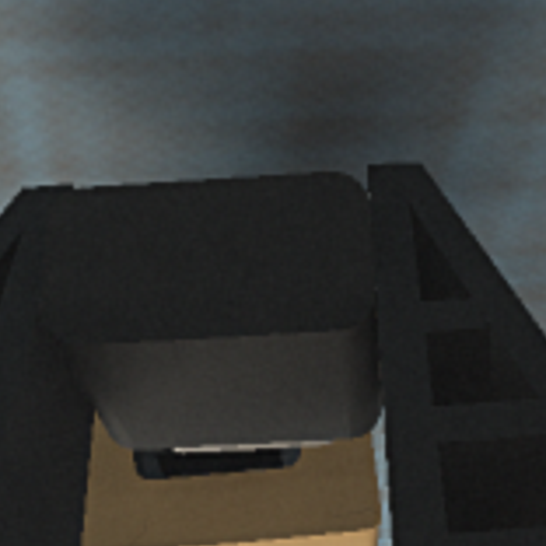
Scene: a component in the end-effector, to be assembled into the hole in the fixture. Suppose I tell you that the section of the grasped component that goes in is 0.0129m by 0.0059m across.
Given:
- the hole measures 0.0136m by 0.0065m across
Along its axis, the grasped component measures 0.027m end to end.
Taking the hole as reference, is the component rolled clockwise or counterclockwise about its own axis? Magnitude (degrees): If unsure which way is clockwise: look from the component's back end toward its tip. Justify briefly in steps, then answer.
Across its tip, its midline runs from (169, 417) to (338, 408)
Matched to the hole, that would run from (169, 422) to (337, 404)
So it's rolled about 4° clockwise
Answer: 4° clockwise
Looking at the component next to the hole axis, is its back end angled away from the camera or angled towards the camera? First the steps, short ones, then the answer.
Tip at (253, 413)
20 mm back along its center line: (220, 306)
If it were straight, that would be at (235, 314)
The difference has a component of 10.8 px away from the camera
At about 14.54 px/mm, that's 10.8 / 14.54 = 0.7 mm
Its back end leans asin(0.7 / 20) = 2° that way, so its tip points towards the camera
Answer: Away
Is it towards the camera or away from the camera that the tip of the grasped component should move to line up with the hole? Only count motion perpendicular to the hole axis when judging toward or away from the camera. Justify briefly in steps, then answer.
Tip at (253, 413), hole at (215, 436)
Gap along the axis ≈ 7.2 mm
Pushed straight in, it lands at (258, 441)
Its miss has a component of 14.3 px towards the camera
Scale that way ≈ 11.66 px/mm
Offset = 14.3 / 11.66 = 1.2 mm
Answer: Away
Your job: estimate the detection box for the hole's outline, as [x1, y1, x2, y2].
[130, 390, 302, 481]
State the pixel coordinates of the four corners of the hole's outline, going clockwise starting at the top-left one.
(130, 405), (294, 390), (302, 466), (135, 481)
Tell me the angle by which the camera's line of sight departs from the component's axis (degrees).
21
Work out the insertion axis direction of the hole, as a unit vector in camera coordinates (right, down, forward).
[0.00, 0.50, 0.87]
